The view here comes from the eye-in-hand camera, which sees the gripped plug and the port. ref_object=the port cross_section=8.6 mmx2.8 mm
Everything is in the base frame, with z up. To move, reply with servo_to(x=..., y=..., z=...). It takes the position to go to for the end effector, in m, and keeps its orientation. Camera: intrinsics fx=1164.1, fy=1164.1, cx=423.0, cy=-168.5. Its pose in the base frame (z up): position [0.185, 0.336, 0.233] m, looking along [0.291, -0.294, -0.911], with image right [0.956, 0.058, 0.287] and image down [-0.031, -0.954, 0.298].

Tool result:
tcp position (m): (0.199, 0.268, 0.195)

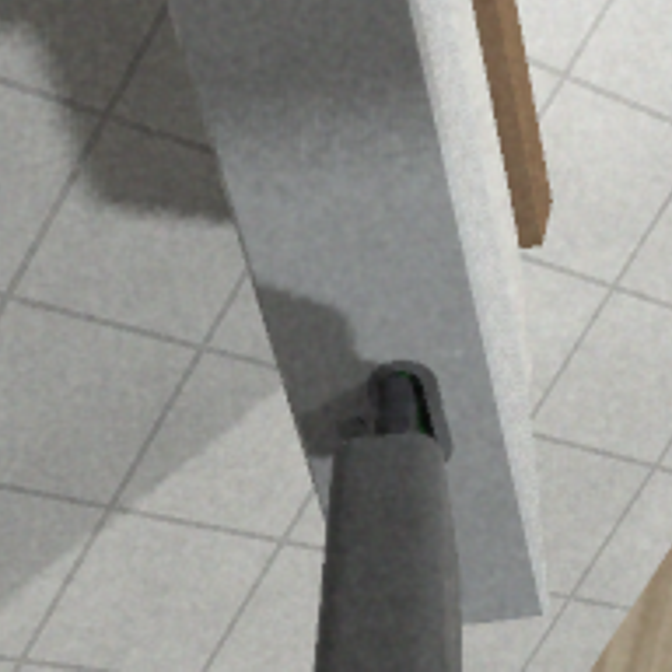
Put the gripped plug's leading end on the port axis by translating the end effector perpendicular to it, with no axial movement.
servo_to(x=0.200, y=0.268, z=0.195)
